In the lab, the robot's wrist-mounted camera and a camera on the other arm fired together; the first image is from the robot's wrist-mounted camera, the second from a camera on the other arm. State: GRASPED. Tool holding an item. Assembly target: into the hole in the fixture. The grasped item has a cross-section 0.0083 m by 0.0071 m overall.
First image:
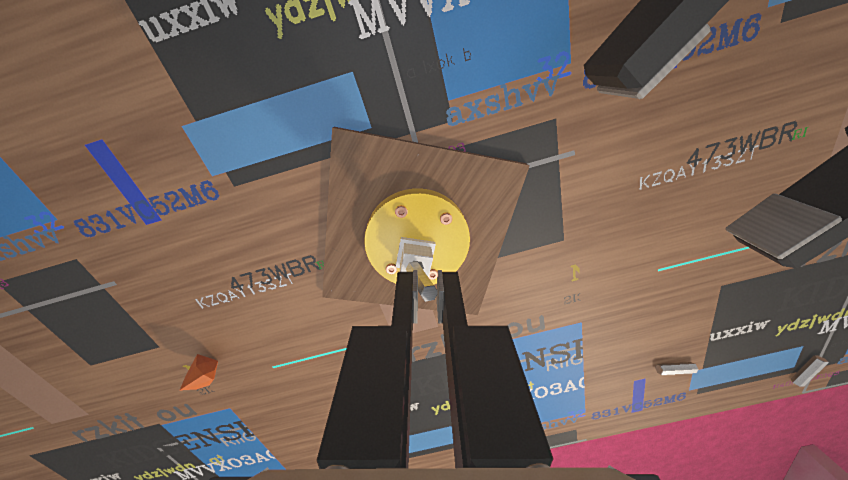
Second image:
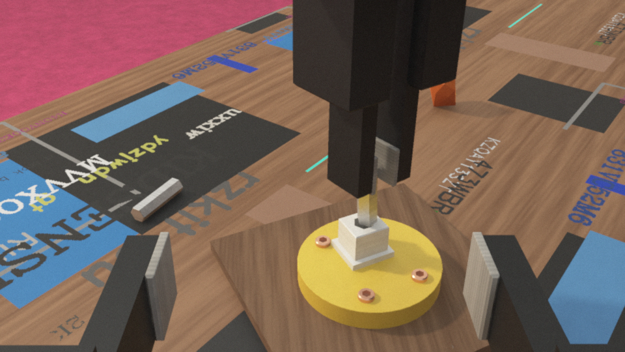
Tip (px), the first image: (413, 268)
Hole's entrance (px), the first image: (416, 267)
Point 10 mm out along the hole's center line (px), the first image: (417, 278)
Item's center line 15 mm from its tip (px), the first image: (420, 279)
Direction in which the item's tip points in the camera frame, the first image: [-0.27, -0.29, 0.92]
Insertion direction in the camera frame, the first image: [-0.06, -0.45, 0.89]
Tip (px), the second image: (367, 219)
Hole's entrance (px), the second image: (363, 222)
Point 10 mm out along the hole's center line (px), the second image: (364, 201)
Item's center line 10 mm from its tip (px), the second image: (367, 203)
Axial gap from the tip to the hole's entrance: 1.1 mm
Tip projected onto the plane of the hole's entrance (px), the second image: (367, 221)
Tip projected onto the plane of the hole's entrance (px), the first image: (413, 266)
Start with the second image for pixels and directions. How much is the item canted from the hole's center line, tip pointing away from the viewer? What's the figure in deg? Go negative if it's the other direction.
15
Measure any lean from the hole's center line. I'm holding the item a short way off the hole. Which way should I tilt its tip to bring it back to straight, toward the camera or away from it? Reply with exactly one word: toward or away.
toward
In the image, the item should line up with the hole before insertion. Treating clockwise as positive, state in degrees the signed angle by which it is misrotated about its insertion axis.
-11°
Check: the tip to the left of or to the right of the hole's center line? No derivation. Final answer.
Right
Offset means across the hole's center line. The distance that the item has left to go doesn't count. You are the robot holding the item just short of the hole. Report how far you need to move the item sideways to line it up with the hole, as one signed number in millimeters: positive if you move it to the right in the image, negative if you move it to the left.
-1.3 mm
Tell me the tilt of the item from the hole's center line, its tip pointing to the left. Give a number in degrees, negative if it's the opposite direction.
-3
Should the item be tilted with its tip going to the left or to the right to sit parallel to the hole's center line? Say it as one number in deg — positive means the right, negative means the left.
-3
